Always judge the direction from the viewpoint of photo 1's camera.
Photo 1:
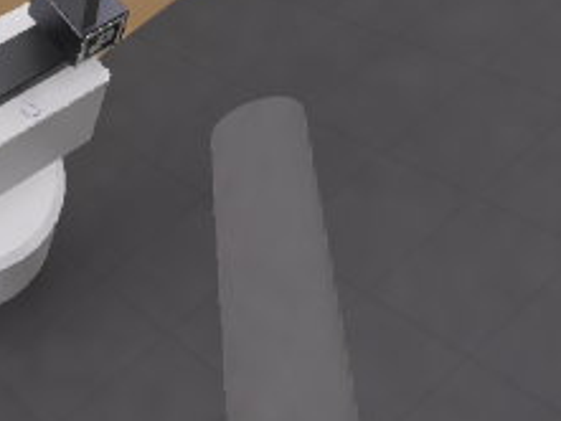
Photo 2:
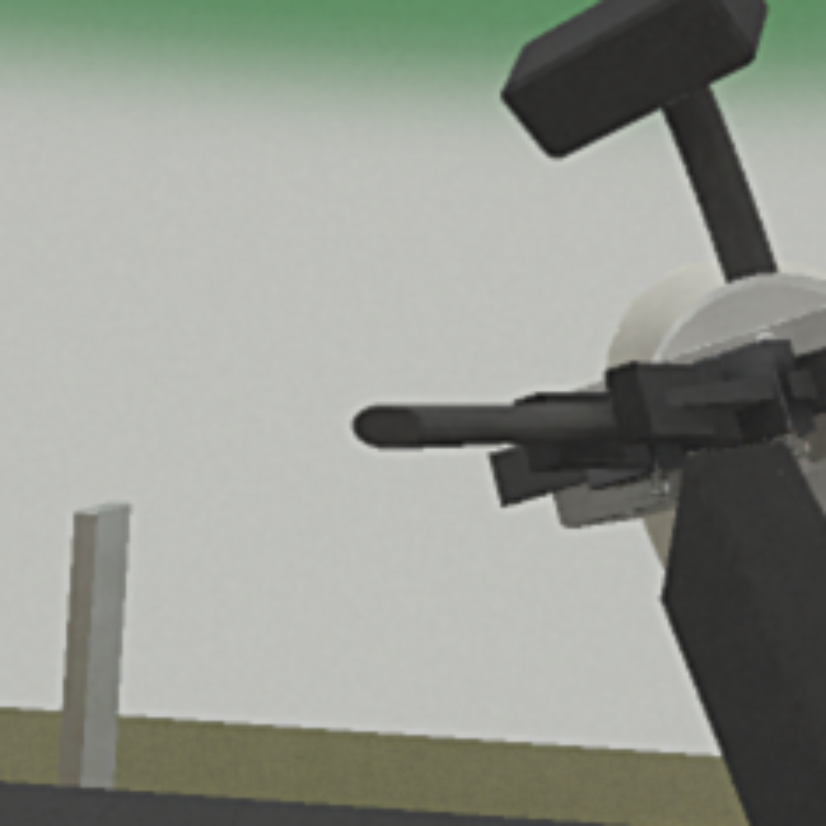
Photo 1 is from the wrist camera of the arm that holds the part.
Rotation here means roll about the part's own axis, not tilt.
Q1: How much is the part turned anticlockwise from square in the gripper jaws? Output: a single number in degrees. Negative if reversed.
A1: 19.0
